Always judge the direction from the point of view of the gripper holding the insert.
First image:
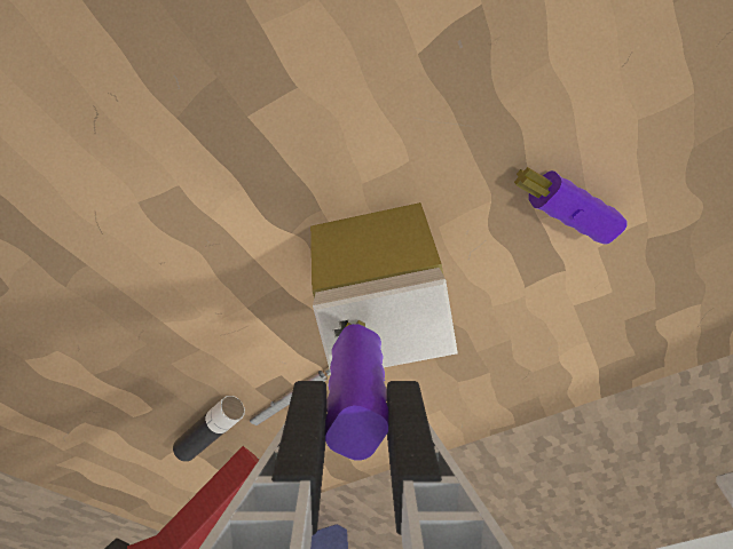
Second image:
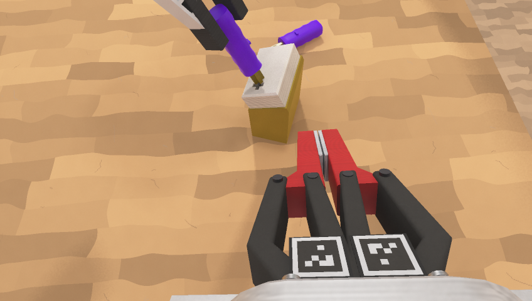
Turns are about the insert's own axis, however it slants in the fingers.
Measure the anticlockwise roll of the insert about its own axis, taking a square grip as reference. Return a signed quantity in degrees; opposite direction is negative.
-29

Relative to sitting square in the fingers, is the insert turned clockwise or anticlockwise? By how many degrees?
clockwise, 29°
